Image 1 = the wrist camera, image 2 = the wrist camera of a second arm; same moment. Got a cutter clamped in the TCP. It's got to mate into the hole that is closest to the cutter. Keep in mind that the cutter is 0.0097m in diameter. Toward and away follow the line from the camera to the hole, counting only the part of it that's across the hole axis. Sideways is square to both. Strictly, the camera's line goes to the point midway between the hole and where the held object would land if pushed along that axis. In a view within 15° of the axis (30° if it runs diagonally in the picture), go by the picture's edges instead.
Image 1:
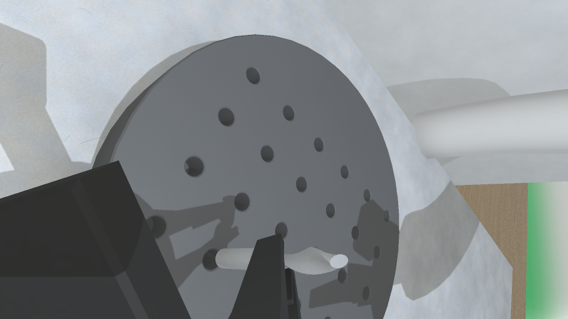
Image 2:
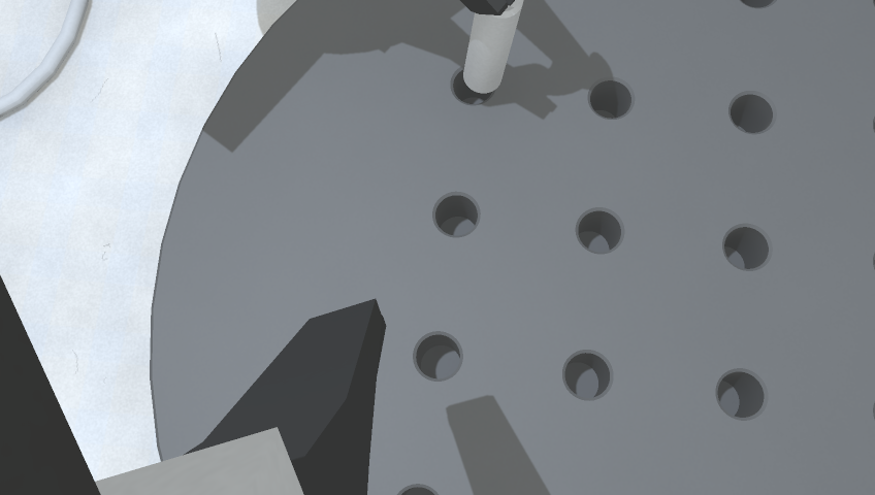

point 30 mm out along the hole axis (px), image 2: [473, 24]
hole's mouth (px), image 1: [212, 259]
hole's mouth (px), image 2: [473, 84]
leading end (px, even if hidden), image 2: [482, 77]
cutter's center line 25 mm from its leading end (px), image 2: [495, 21]
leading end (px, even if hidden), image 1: [222, 258]
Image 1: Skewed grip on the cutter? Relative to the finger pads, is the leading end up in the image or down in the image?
down
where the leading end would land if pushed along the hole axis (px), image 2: [481, 89]
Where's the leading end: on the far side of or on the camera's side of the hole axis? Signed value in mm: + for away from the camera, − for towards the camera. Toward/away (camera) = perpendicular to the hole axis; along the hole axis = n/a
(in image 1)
+2
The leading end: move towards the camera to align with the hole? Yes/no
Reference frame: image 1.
yes
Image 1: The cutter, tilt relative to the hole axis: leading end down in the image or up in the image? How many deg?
down, 6°
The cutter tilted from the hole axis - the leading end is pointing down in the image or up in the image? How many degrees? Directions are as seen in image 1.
down, 6°
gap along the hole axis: 7 mm
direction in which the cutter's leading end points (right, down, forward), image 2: [-0.07, 0.31, 0.95]
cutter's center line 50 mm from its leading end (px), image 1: [286, 259]
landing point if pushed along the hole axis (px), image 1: [216, 256]
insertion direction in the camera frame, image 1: [-0.66, 0.10, 0.74]
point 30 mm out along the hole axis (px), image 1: [244, 269]
